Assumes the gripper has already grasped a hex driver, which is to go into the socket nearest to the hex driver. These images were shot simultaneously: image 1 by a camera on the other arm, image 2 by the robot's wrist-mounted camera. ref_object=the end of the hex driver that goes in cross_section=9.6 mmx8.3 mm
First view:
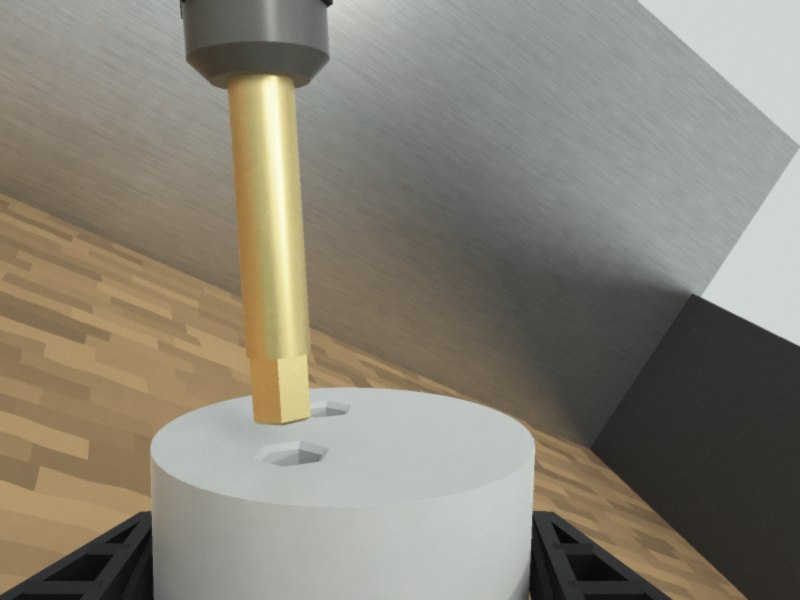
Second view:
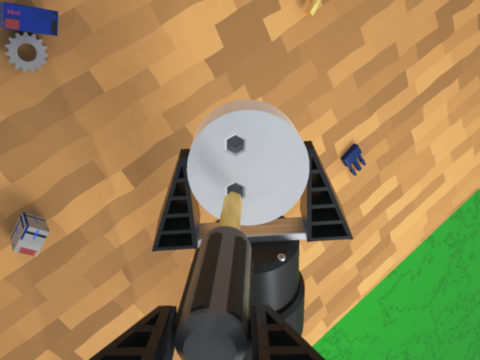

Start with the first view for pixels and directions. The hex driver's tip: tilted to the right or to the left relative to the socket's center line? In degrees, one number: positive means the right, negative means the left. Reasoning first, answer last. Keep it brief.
Tip at (283, 418)
50 mm back along its center line: (260, 83)
If it were straight, that would be at (282, 81)
The difference has a component of 21.9 px to the left
At about 7.0 px/mm, that's 21.9 / 7.0 = 3.1 mm
Its back end leans asin(3.1 / 50) = 4° that way, so its tip points to the right
Final answer: 4
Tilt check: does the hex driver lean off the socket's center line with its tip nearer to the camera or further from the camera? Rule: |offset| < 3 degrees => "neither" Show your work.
If it were straight, the hex driver would be seen about 74° from end-on
It's seen about 76° from end-on
Its back end leans 76 - 74 = 2° further from the camera, so its tip points nearer to the camera
Final answer: neither
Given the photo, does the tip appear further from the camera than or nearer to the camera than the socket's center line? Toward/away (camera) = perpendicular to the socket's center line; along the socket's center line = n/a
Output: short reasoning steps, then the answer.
The first view: tip at (283, 418), socket at (291, 453)
The second view: tip at (233, 199), socket at (235, 192)
Let g be the gap along the axis, d the offset away from the first view's camera, and s the offset to the right in the first view
s ≈ -1.4 mm
In the first view it looks 5.2 mm out along the axis: 0.95 g + 0.32 d = 5.2
In the second view it looks 3.8 mm out along the axis: 0.38 g - 0.91 d - 0.17 s = 3.8
Solving: g = 6.0 mm, d = -1.4 mm
Final answer: nearer
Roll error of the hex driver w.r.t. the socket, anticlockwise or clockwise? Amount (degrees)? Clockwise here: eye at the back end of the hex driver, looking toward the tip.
12 degrees anticlockwise
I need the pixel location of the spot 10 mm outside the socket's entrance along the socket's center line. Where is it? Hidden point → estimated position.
(291, 390)
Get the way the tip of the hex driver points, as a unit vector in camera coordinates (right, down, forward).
[0.05, 0.99, 0.09]
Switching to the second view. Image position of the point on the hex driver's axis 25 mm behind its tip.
(230, 219)
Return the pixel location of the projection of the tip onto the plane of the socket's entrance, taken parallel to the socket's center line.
(233, 195)
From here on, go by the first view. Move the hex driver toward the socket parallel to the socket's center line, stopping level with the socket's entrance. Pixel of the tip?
(283, 456)
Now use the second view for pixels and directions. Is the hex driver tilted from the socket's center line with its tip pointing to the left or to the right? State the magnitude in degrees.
4 degrees right
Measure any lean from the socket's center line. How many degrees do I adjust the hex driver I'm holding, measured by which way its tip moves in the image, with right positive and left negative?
-4°
